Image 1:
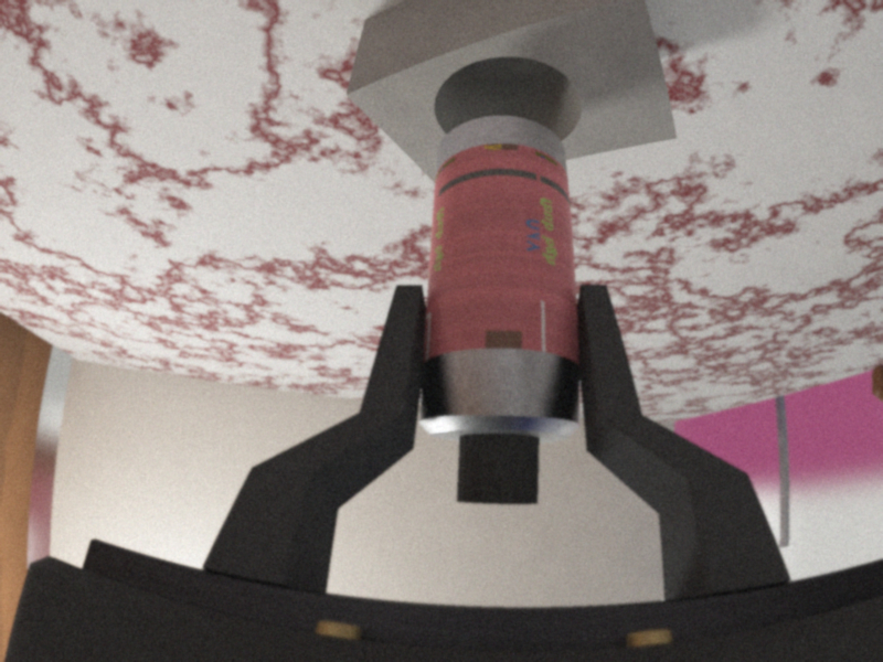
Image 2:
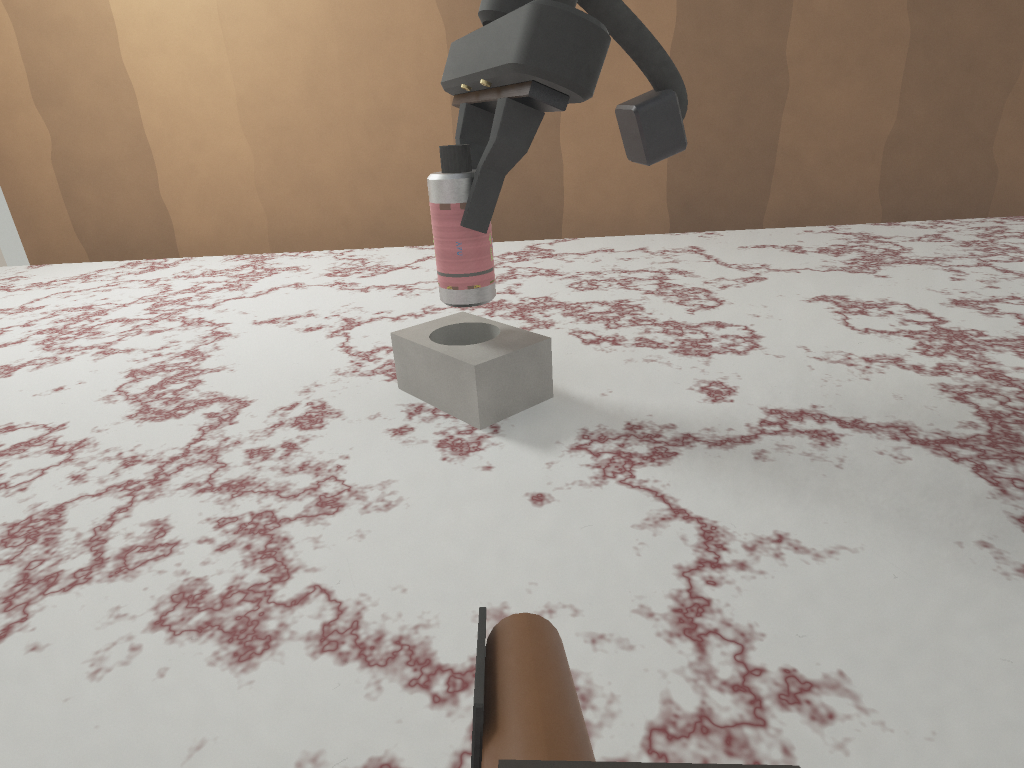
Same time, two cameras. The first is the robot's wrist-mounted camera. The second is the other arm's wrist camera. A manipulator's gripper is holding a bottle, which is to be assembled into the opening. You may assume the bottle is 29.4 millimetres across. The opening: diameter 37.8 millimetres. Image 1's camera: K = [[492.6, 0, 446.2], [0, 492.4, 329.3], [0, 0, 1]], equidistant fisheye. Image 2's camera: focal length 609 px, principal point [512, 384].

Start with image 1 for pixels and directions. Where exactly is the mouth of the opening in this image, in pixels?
[508, 111]
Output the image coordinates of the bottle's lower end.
[501, 152]
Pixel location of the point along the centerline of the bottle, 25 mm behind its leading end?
[502, 246]
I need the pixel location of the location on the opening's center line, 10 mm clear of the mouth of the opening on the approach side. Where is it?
[509, 140]
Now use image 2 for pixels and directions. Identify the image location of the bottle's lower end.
[468, 300]
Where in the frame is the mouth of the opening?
[464, 333]
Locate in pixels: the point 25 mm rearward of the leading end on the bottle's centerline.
[464, 252]
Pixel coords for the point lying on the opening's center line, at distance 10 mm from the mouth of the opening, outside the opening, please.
[463, 315]
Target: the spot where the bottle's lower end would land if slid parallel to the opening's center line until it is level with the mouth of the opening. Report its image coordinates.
[471, 331]
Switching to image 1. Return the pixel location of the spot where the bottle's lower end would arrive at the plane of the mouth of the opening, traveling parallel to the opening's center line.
[500, 100]
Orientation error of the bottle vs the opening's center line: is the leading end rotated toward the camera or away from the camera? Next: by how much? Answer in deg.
0 degrees
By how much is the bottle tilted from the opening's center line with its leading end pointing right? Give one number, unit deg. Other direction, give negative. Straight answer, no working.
0
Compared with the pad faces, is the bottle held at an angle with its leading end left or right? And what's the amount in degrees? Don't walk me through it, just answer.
1 degree right
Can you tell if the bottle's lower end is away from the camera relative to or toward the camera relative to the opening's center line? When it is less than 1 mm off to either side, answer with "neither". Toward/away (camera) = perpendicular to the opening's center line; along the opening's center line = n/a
toward
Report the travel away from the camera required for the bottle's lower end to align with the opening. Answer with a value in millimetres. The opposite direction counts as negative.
4.0
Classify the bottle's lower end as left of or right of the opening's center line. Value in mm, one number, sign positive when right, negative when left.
-1.9
